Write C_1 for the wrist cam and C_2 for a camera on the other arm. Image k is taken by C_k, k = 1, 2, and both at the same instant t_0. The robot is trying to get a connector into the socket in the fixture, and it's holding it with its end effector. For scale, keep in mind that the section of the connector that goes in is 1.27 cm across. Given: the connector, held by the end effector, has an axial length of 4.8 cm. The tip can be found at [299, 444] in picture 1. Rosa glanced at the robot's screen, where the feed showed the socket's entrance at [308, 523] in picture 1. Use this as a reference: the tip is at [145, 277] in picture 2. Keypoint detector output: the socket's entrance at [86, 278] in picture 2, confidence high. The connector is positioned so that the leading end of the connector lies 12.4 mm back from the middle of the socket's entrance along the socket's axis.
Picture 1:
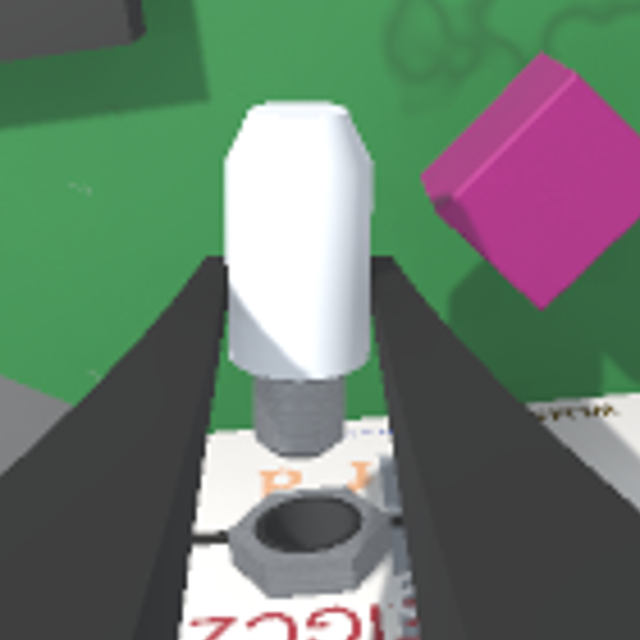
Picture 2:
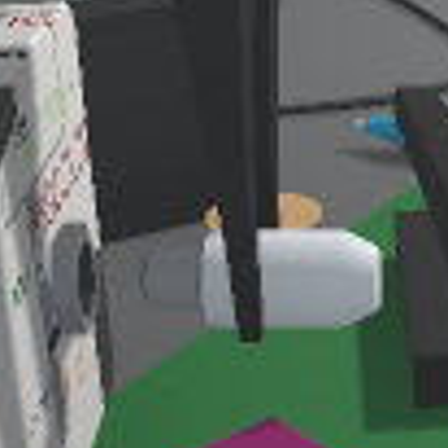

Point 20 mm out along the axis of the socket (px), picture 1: [294, 395]
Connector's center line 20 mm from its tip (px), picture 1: [299, 311]
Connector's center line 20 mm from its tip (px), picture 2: [241, 278]
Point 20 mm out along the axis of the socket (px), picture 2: [182, 276]
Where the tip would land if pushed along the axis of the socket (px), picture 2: [86, 279]
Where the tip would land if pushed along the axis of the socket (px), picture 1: [308, 523]
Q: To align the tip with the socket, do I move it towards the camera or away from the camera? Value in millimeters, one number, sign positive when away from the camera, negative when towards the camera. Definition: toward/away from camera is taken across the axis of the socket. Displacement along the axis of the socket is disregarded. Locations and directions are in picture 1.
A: 0
